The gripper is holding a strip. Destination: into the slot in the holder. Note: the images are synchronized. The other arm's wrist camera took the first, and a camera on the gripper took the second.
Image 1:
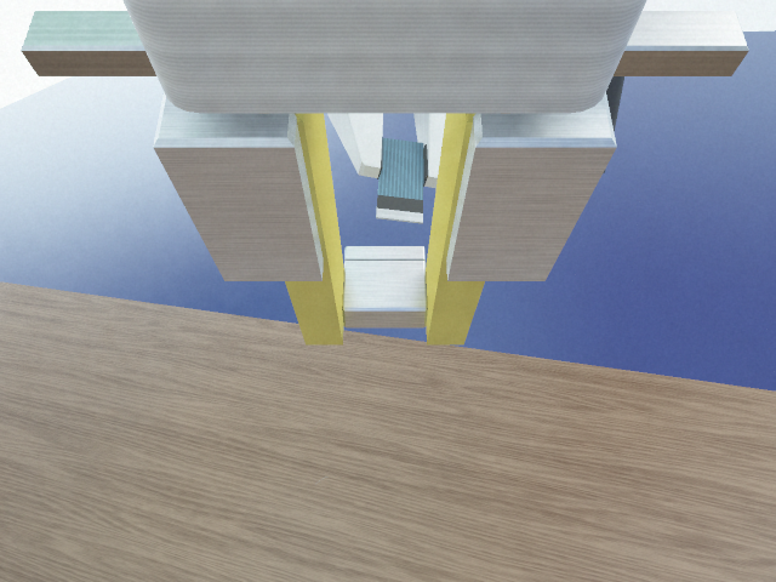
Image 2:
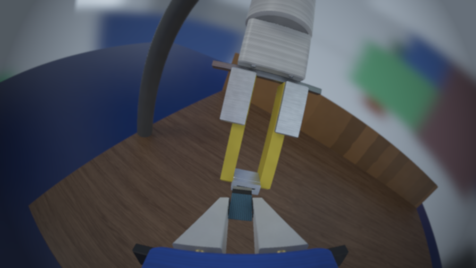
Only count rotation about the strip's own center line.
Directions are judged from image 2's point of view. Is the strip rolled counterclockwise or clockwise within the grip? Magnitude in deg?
Clockwise, 6°
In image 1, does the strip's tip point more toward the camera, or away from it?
Toward
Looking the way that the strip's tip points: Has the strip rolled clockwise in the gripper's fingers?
Yes
